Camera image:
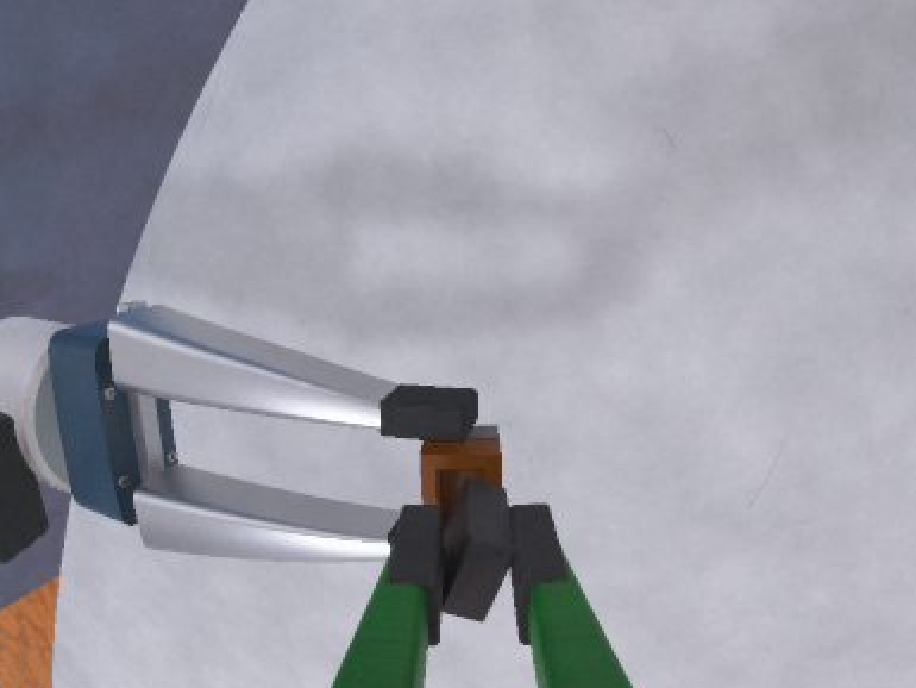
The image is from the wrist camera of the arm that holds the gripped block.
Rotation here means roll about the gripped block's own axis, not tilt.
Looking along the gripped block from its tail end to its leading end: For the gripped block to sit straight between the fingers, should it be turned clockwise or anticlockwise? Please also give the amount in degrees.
20 deg anticlockwise
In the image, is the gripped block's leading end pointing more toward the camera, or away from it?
away
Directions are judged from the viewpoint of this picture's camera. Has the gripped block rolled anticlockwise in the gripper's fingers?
no
